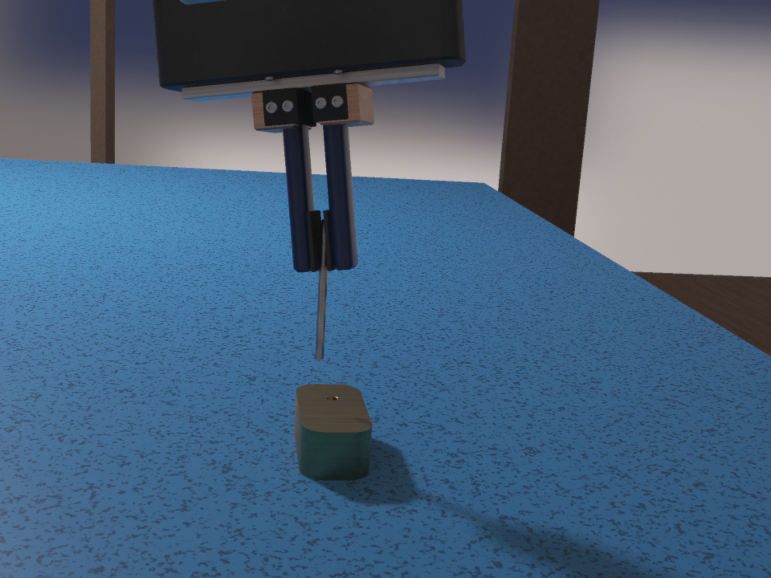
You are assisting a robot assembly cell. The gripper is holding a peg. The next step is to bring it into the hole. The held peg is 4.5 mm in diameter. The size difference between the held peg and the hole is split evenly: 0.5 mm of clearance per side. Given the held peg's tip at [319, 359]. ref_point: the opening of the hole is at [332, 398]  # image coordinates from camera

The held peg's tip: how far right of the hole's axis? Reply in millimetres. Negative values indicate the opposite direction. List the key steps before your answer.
Tip at [319, 359], hole at [332, 398]
Gap along the axis ≈ 22.4 mm
Pushed straight in, it lands at [317, 402]
Its miss has a component of 14.9 px left
Scale that way ≈ 1.97 px/mm
Offset = 14.9 / 1.97 = 7.6 mm
So: -7.6
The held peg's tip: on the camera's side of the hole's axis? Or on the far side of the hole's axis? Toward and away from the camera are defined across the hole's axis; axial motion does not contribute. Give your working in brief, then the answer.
Tip at [319, 359], hole at [332, 398]
Gap along the axis ≈ 22.4 mm
Pushed straight in, it lands at [317, 402]
Its miss has a component of 4.8 px towards the camera
Scale that way ≈ 0.66 px/mm
Offset = 4.8 / 0.66 = 7.3 mm
So: camera's side
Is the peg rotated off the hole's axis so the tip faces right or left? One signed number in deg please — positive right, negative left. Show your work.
Tip at [319, 359]
50 mm back along its center line: [323, 260]
If it were straight, that would be at [324, 262]
The difference has a component of 0.6 px left
At about 2.03 px/mm, that's 0.6 / 2.03 = 0.3 mm
Its rear end leans asin(0.3 / 50) = 0° that way
So: 0
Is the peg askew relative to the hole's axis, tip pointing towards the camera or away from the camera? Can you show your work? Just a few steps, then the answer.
If it were straight, the peg would be seen about 73° from end-on
It's seen about 80° from end-on
Its rear end leans 80 - 73 = 7° away from the camera, so its tip points towards the camera
So: towards
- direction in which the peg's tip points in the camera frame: [-0.05, 0.99, 0.09]
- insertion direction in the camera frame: [-0.06, 0.97, 0.22]
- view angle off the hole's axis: 71 degrees
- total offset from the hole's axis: 10.5 mm
